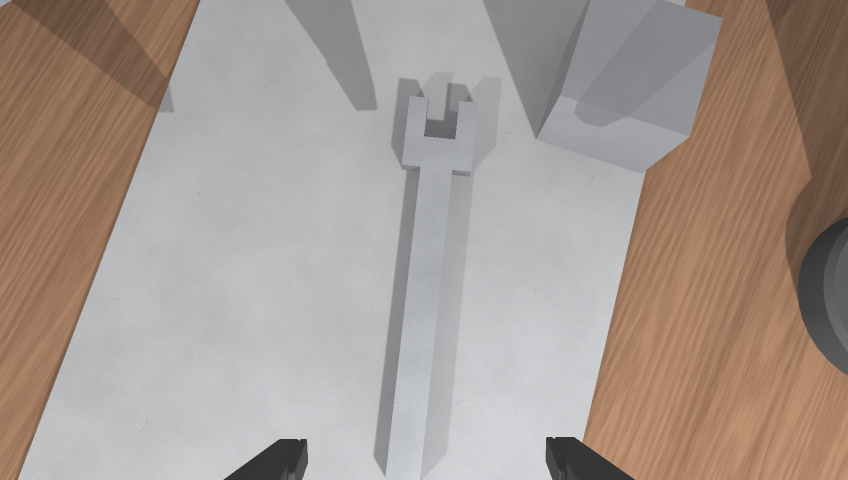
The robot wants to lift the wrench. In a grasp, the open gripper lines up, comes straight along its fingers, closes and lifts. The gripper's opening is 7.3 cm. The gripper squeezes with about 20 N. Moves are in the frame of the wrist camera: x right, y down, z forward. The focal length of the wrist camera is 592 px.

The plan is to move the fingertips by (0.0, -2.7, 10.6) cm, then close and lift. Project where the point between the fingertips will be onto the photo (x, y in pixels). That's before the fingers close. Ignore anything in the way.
(426, 317)

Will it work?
Yes
